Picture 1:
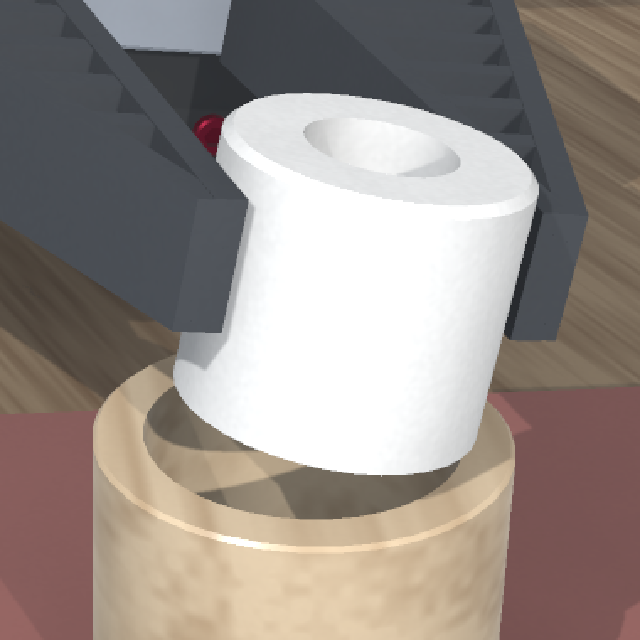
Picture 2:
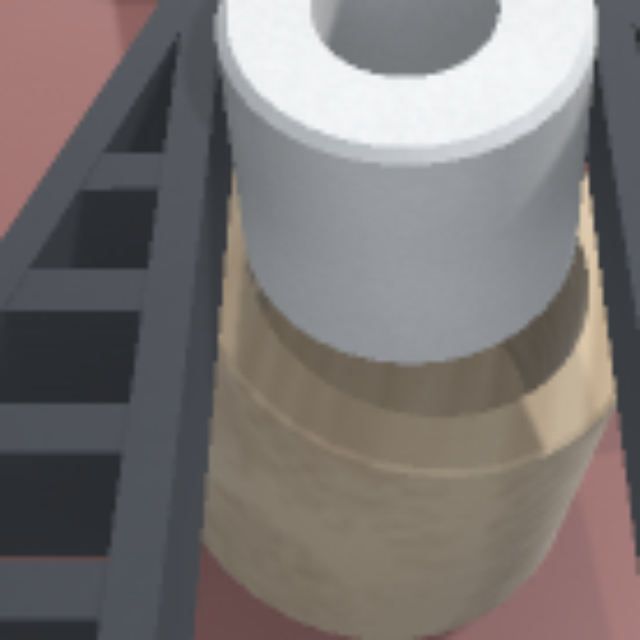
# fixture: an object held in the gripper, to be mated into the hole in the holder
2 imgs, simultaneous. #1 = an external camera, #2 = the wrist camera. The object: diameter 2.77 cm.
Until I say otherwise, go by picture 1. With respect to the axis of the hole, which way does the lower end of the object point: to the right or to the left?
Left

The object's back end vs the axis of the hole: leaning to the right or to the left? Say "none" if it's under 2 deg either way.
Right

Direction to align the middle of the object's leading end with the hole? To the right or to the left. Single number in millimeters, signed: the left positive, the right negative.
1.9

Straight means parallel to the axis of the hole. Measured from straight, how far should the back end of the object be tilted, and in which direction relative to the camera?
5°, toward the camera

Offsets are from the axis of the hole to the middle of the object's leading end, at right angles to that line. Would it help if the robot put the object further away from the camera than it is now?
Yes
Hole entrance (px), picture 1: (302, 433)
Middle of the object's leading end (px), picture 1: (324, 400)
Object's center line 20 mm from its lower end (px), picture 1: (370, 195)
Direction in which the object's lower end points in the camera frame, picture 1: [-0.16, 0.91, 0.39]
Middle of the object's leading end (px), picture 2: (409, 214)
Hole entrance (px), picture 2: (419, 258)
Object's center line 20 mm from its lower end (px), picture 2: (406, 49)
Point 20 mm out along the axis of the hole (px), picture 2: (463, 99)
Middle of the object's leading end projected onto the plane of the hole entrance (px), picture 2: (402, 243)
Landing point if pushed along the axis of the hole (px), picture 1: (322, 438)

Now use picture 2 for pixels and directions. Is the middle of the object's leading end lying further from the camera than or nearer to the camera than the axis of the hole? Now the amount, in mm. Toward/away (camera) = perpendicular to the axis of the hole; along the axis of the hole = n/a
Further, 0.9 mm

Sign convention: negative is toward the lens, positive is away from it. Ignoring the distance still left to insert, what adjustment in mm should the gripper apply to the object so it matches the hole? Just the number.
-0.9

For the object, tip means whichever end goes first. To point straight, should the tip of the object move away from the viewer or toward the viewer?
toward

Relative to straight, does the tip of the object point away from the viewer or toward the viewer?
away

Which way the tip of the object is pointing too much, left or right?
It points too much to the right.

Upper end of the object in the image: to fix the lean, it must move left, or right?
right
